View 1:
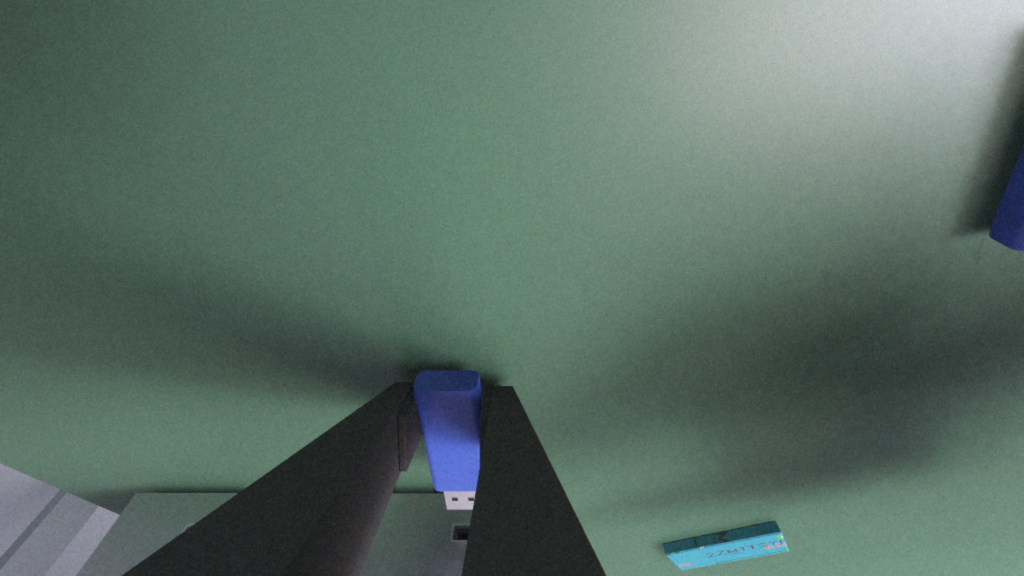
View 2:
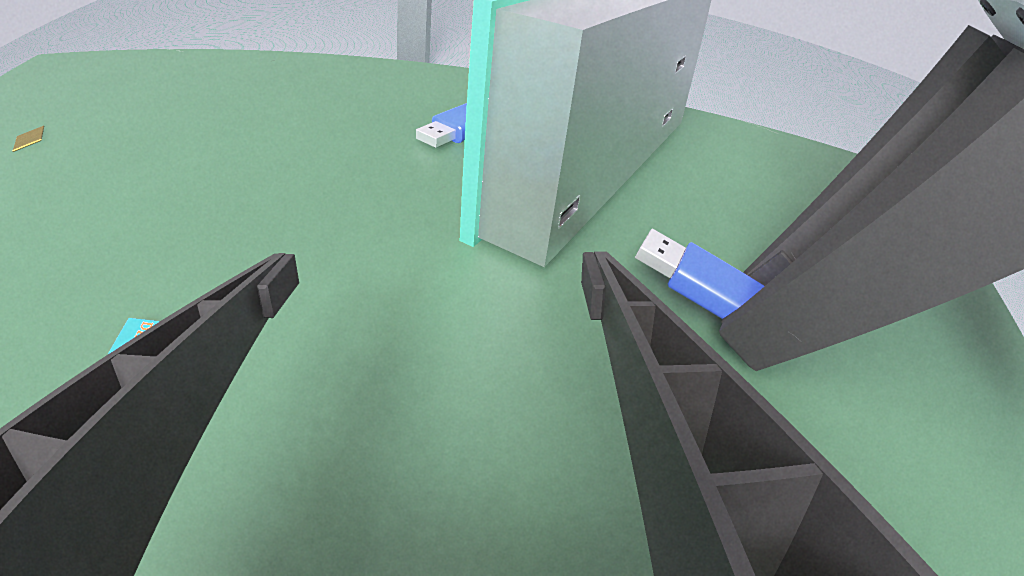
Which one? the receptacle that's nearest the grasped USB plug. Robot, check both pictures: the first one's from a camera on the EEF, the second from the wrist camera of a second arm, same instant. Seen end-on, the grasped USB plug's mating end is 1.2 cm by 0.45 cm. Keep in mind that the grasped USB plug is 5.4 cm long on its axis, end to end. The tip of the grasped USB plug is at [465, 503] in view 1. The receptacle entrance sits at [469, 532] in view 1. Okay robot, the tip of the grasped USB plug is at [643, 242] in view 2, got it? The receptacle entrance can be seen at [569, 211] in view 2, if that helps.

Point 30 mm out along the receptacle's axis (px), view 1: [464, 496]
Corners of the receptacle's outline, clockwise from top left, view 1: [453, 525], [486, 525], [486, 540], [452, 540]
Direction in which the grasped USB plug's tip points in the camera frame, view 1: [0.04, 0.88, 0.47]
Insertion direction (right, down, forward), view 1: [-0.01, 0.78, 0.62]
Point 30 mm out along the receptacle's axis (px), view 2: [659, 250]
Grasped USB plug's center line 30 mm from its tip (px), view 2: [730, 294]
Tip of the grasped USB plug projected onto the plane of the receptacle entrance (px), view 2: [569, 211]
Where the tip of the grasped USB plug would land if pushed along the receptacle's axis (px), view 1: [469, 532]

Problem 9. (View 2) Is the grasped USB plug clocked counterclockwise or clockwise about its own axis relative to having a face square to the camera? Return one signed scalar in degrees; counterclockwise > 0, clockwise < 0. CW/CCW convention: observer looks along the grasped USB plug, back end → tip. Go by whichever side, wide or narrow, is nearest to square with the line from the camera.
33.2

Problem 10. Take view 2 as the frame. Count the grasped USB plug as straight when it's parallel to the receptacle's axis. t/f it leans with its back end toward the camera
false

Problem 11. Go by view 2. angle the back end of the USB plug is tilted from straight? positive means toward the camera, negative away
-8.2°

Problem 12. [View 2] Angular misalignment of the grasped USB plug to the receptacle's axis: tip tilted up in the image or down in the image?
Up

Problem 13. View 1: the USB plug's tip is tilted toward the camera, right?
yes
